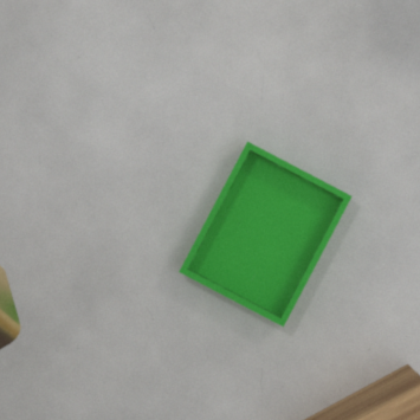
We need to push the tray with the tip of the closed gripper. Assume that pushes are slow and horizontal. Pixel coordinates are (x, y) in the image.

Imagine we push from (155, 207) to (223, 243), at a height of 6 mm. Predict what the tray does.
It slides, and turns counterclockwise by about 10° (seen from above).
